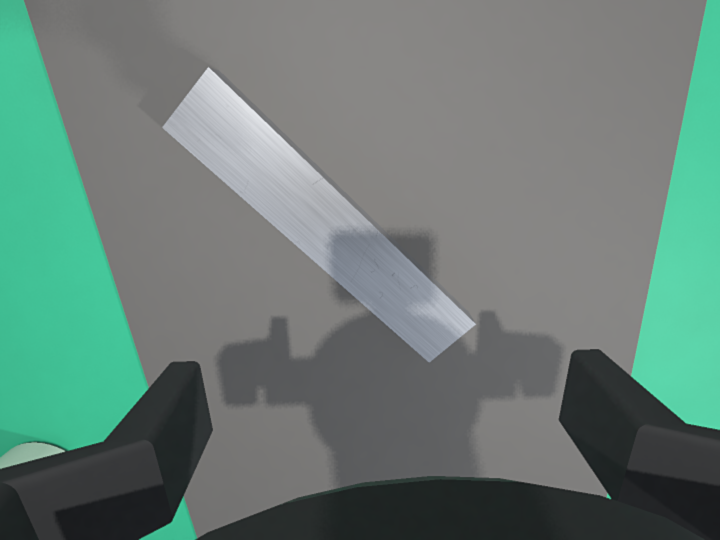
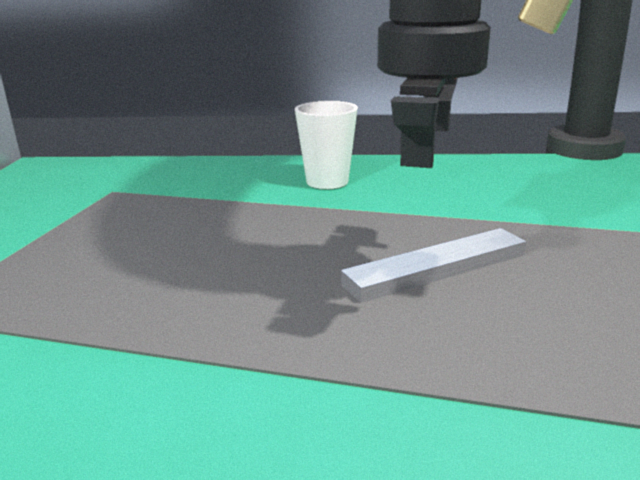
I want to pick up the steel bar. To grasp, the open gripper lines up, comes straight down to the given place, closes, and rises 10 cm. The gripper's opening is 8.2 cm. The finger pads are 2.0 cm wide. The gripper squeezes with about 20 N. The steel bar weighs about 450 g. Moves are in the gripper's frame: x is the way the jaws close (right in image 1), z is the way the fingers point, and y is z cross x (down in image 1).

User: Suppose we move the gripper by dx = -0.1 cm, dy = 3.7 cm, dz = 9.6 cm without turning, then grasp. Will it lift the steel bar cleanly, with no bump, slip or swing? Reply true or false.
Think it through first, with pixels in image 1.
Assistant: Open fingertips: (284, 330) and (454, 325)
Their height above the table: 0.8 cm
Way in: a finger hits the steel bar at (458, 313).
Answer: false

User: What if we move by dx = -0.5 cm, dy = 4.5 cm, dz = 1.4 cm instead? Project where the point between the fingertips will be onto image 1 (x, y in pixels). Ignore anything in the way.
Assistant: (365, 486)

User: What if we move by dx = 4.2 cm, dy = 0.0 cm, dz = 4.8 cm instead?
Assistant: (500, 298)

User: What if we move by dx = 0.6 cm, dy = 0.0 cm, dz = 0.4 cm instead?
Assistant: (410, 382)

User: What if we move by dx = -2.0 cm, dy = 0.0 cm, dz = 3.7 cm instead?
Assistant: (312, 318)

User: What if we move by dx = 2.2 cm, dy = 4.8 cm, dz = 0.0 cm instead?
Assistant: (465, 536)

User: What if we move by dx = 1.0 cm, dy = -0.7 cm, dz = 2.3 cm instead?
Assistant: (417, 317)

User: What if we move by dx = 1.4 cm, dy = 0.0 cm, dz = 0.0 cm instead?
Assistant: (448, 391)

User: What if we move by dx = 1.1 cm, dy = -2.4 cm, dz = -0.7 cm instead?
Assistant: (447, 314)
